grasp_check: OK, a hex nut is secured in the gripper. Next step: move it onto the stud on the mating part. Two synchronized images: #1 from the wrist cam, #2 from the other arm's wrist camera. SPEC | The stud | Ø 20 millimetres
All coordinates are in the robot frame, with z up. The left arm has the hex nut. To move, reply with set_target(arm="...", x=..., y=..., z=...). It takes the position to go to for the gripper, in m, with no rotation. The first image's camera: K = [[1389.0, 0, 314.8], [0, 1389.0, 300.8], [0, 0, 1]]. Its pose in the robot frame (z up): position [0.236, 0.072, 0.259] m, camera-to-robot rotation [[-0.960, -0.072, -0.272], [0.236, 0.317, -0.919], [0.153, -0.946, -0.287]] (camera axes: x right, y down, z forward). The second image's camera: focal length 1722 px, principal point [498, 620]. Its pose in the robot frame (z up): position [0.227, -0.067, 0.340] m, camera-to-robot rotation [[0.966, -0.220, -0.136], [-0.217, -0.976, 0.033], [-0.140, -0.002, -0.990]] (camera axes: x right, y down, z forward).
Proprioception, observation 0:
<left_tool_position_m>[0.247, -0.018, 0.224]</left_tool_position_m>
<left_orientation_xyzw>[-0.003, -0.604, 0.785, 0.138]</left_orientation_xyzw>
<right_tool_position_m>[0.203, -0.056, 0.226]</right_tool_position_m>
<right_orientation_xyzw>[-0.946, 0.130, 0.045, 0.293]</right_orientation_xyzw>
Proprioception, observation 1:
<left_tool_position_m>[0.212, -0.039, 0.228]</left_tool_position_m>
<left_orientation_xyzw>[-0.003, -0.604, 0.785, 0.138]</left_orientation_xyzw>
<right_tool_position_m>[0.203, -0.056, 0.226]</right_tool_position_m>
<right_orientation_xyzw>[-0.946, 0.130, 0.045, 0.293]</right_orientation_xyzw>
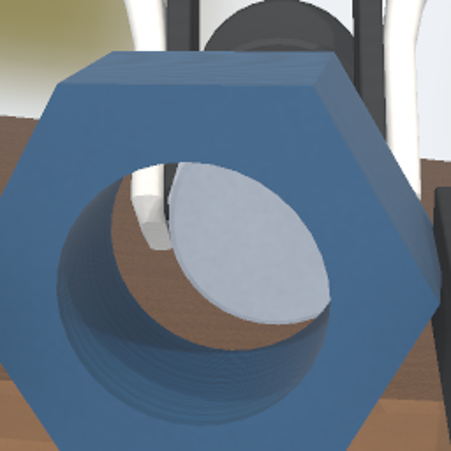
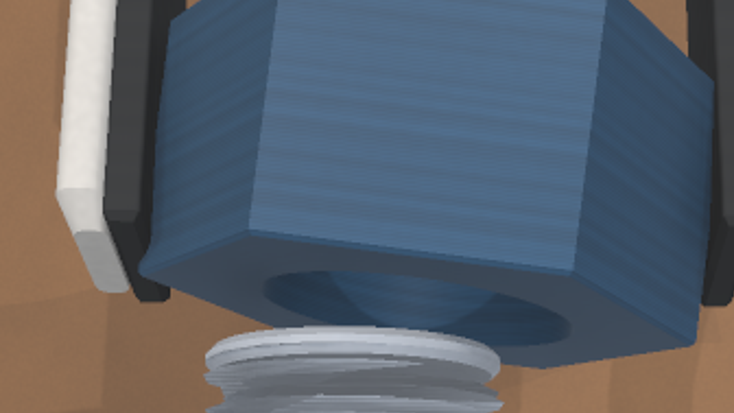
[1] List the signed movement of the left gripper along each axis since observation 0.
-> [-0.035, -0.021, 0.004]
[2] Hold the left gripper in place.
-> set_target(arm="left", x=0.212, y=-0.039, z=0.228)
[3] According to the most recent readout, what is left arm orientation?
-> [-0.003, -0.604, 0.785, 0.138]
